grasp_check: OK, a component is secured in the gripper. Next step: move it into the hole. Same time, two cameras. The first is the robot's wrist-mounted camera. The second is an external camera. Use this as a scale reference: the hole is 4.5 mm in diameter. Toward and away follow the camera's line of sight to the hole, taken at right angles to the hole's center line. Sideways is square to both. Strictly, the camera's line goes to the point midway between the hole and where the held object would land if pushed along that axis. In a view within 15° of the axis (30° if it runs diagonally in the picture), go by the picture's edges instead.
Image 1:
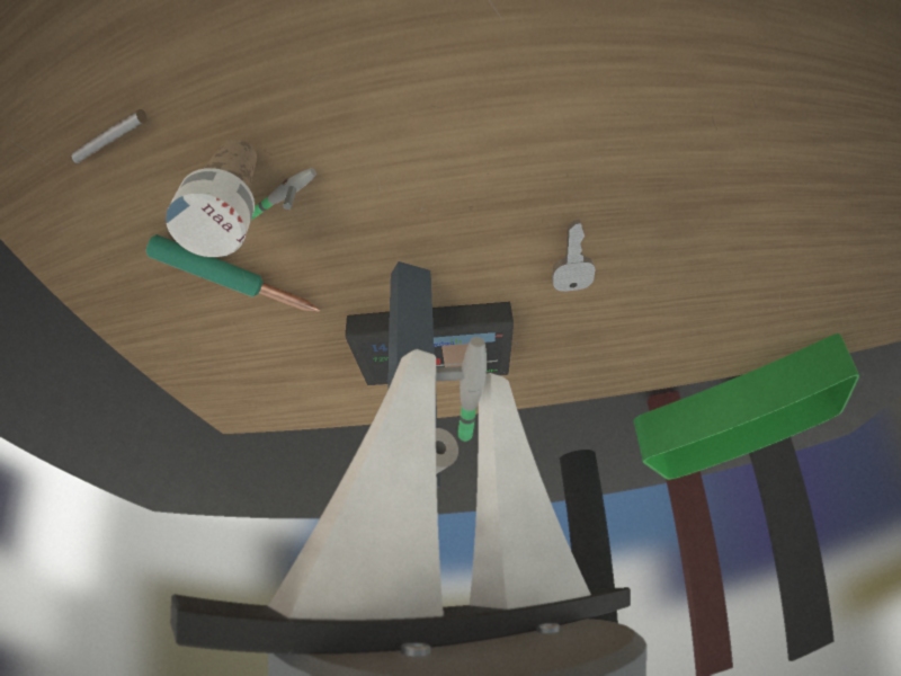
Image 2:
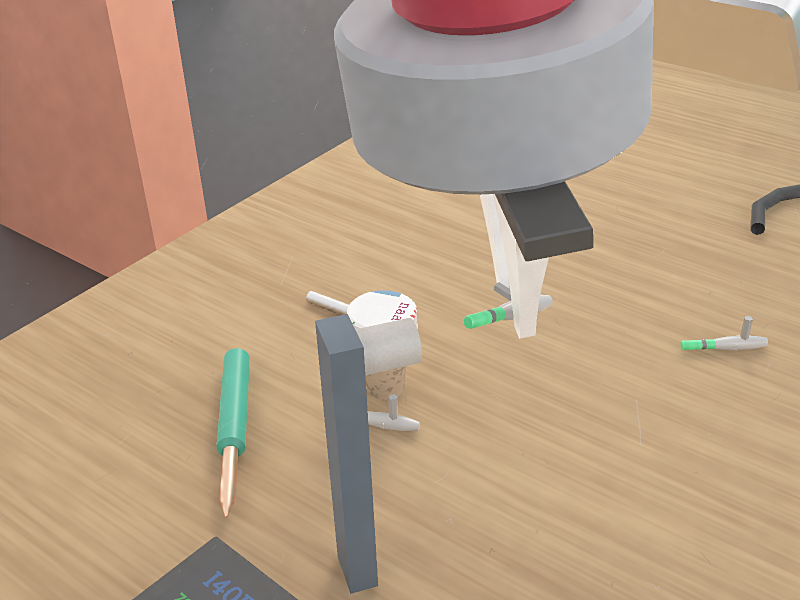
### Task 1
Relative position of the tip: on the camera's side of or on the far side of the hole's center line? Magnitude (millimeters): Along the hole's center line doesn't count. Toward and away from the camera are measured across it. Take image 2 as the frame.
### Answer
1.3 mm to the camera's side
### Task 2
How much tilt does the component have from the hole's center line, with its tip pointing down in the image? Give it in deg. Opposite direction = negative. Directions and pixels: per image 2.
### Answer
2
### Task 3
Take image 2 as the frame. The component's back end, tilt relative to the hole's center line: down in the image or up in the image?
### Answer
Up
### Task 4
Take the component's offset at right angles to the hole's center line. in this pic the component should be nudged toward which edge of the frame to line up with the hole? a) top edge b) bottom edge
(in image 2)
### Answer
b
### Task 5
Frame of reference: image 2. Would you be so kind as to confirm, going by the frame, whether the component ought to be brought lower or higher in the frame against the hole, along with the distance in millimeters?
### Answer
Lower, 1.6 mm
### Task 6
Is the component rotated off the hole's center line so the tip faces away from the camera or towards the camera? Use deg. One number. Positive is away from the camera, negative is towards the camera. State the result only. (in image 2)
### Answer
-27
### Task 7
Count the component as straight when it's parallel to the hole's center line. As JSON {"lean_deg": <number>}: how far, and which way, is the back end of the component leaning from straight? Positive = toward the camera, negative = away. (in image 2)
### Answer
{"lean_deg": -27}
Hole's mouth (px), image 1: [439, 447]
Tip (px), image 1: [465, 436]
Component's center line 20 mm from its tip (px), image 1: [471, 388]
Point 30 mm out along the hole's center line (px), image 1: [491, 409]
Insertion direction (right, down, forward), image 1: [-0.44, 0.51, 0.74]
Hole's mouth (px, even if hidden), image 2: [414, 340]
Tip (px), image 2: [467, 322]
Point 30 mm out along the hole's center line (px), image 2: [514, 318]
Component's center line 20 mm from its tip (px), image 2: [514, 309]
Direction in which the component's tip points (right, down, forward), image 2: [-0.74, 0.17, -0.65]
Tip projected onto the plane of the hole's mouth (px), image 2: [414, 334]
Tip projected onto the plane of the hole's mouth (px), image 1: [440, 453]
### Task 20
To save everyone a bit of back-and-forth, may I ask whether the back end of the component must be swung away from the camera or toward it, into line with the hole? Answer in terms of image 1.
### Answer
Away
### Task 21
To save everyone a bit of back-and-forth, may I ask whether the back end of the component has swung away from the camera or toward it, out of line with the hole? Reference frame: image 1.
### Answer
Toward
